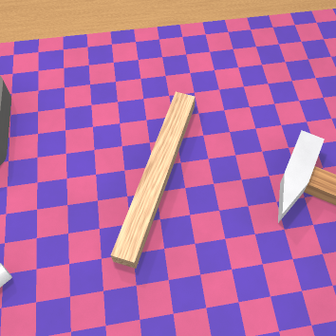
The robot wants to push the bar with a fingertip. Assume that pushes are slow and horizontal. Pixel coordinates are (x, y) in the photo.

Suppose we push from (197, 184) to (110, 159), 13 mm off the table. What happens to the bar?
It slides, and turns clockwise by about 30° (seen from above).
